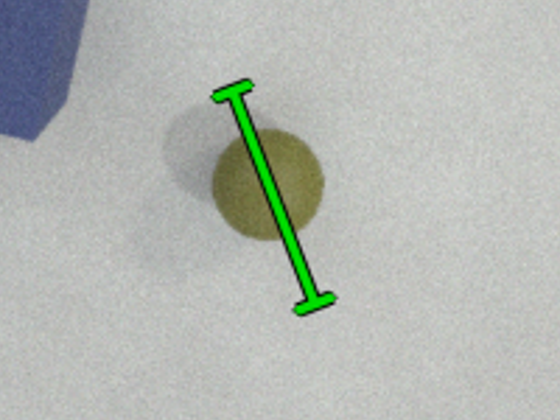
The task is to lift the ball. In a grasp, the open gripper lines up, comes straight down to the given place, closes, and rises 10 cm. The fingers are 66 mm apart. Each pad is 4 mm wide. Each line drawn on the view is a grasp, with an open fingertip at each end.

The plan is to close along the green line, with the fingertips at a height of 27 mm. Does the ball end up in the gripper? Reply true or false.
false
